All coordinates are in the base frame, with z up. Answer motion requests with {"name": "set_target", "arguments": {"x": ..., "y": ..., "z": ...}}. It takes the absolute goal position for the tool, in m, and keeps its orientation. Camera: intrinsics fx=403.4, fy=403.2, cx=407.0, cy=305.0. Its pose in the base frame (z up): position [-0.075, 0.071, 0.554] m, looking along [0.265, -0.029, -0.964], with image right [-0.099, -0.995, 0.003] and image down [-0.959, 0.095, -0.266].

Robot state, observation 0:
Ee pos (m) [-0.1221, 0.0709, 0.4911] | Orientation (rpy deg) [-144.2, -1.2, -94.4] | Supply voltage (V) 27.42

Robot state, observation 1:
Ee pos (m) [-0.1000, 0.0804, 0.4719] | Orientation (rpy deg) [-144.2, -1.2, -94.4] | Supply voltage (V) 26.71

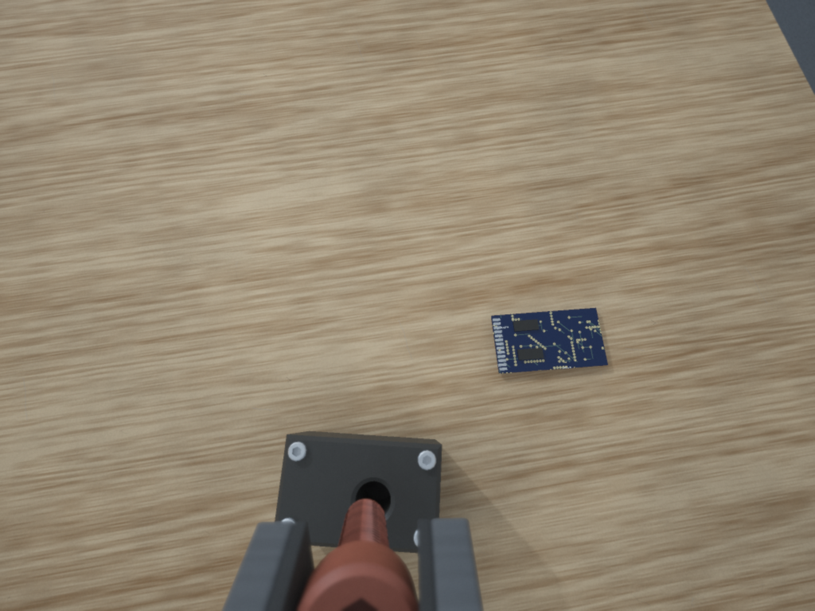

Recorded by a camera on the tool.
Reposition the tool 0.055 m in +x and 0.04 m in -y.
{"name": "set_target", "arguments": {"x": -0.0450, "y": 0.0404, "z": 0.4719}}

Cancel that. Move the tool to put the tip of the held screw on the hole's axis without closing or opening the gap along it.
{"name": "set_target", "arguments": {"x": -0.0998, "y": 0.0802, "z": 0.4719}}

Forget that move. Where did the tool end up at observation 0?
[-0.1221, 0.0709, 0.4911]
